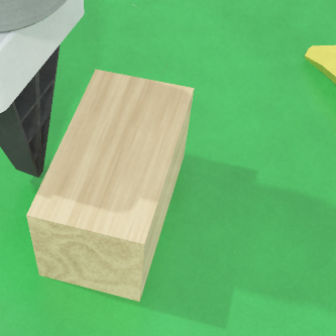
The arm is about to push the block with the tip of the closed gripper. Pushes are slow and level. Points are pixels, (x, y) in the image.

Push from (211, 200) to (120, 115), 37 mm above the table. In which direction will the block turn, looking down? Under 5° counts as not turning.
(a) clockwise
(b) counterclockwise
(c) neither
b
